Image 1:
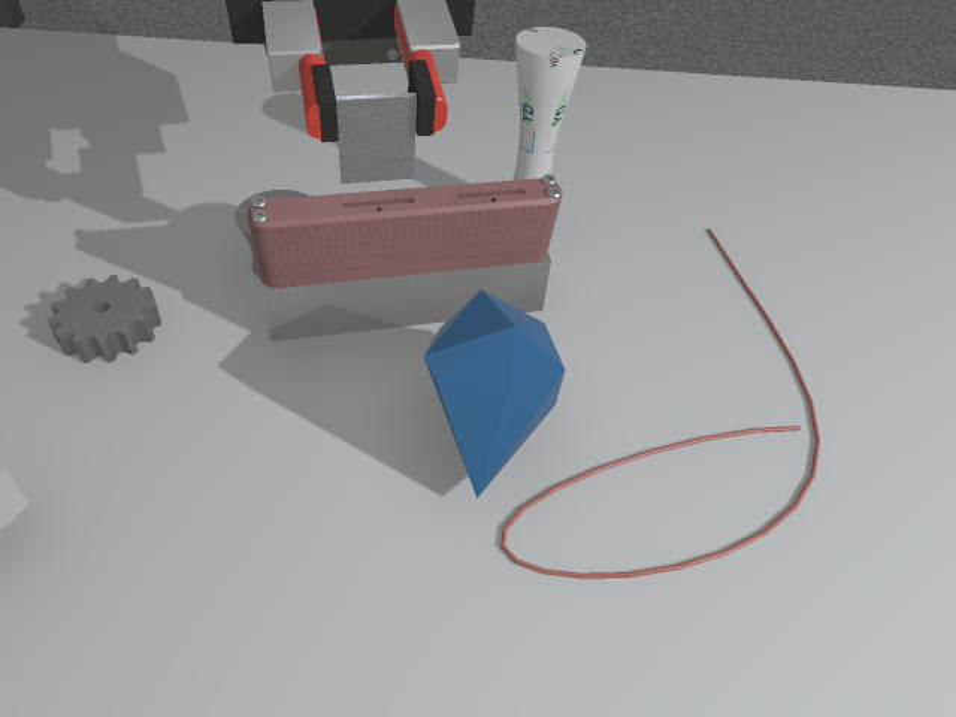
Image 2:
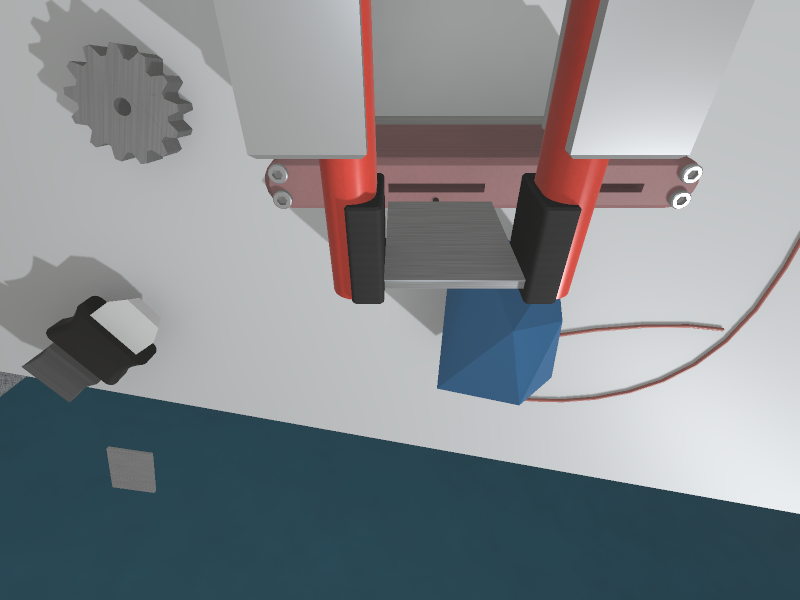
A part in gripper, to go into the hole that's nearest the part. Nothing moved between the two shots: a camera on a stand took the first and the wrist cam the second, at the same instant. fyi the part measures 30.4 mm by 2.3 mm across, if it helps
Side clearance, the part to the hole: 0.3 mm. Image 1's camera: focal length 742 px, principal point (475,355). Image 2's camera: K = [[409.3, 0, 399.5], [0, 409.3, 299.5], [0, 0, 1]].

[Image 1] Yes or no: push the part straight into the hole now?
Yes. It's lined up and straight, so push it straight in.
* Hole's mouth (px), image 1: (377,202)
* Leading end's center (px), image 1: (377,179)
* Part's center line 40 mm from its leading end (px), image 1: (376,99)
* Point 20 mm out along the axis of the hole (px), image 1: (377,167)
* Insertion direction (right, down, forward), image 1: [-0.10, 0.56, 0.82]
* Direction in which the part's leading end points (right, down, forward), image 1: [-0.10, 0.56, 0.82]
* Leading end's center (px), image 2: (439,205)
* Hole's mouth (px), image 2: (436,188)
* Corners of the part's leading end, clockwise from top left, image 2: (388,201), (491,201), (490,208), (388,208)
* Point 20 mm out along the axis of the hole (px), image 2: (441,215)
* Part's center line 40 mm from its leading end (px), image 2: (453,281)
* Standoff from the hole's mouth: 13.1 mm
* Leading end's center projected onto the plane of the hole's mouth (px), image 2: (436,188)
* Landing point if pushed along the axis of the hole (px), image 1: (377,202)
